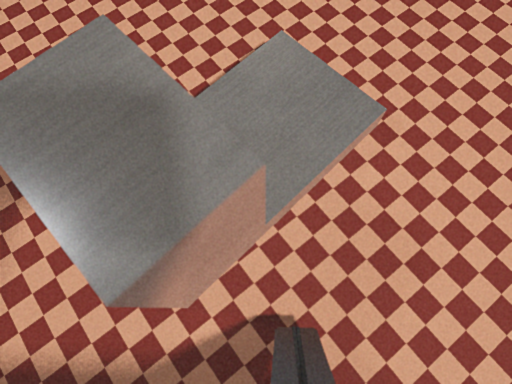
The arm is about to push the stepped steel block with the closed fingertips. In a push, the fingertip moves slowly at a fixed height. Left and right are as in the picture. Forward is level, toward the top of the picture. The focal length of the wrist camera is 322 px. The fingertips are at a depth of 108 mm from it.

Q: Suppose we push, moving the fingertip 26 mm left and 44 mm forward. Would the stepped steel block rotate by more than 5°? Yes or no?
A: No

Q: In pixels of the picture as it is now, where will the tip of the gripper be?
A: (221, 207)

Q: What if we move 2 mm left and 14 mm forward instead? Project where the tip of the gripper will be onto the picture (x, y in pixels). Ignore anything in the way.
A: (287, 288)

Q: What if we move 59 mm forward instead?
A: (289, 170)
